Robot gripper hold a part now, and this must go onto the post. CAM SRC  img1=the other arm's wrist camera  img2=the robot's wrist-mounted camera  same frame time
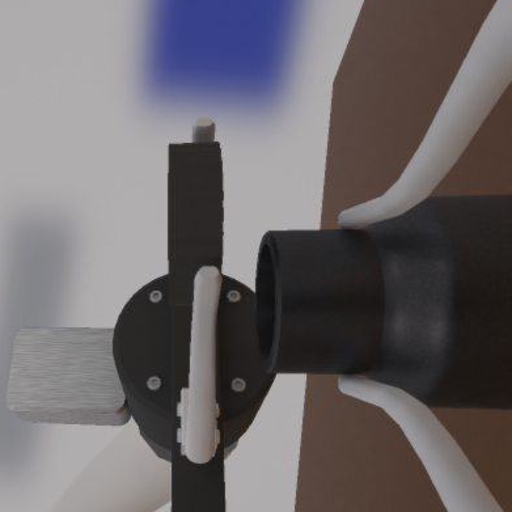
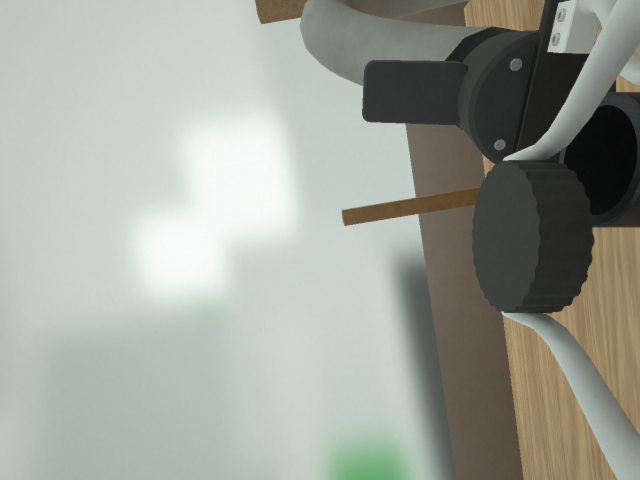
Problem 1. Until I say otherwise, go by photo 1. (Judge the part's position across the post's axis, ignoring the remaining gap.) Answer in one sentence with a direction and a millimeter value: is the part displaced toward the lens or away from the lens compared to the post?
It is displaced 5.8 mm away from the lens.

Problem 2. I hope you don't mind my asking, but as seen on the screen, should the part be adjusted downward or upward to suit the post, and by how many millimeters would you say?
Downward, 18.0 mm

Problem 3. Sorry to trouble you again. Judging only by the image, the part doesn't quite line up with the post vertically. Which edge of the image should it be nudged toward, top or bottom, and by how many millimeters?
Bottom, 18.0 mm

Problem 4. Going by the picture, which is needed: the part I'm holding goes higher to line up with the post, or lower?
lower
